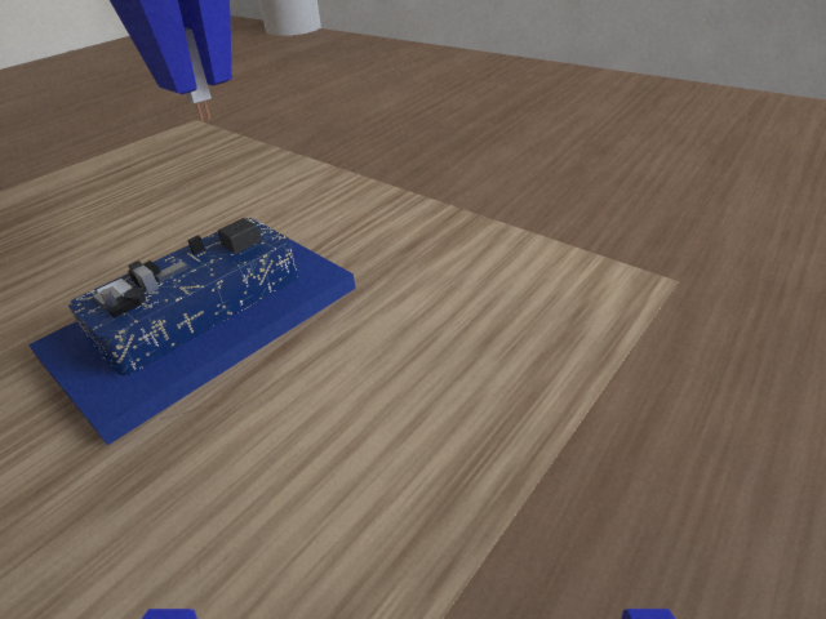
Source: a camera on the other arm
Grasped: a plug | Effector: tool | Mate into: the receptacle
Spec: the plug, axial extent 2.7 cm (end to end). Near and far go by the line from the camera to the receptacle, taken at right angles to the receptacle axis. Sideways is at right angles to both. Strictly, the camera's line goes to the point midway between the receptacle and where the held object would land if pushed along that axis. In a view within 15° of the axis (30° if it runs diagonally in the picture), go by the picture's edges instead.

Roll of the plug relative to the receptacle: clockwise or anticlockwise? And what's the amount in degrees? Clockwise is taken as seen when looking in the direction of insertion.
Unclear from this view: somewhere between 7.0° clockwise and 50.0° anticlockwise. A closer look or another angle would help.
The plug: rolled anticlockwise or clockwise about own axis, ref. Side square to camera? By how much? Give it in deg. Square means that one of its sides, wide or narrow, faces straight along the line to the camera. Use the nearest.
Unclear from this view: somewhere between 17.0° anticlockwise and 74.0° anticlockwise. A closer look or another angle would help.
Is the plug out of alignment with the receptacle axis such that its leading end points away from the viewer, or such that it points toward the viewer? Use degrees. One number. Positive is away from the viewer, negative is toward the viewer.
-2.5
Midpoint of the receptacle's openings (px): (237, 227)
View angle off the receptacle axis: 61.6°
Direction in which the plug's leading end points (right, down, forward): [0.06, 0.80, 0.60]
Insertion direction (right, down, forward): [0.04, 0.77, 0.63]
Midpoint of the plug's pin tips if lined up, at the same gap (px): (205, 120)
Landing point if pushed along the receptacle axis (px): (237, 226)
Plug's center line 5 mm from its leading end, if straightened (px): (201, 104)
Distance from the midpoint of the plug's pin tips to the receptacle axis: 0.6 mm
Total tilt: 2.5°
